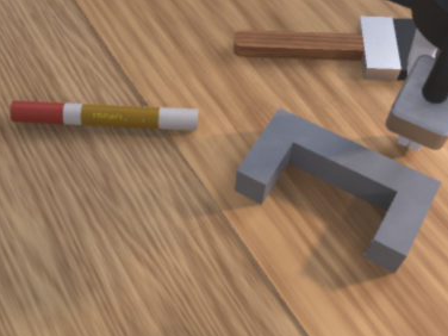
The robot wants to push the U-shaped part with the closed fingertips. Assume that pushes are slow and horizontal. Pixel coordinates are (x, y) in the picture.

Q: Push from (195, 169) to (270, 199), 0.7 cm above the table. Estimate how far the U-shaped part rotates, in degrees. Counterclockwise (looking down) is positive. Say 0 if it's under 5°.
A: 12
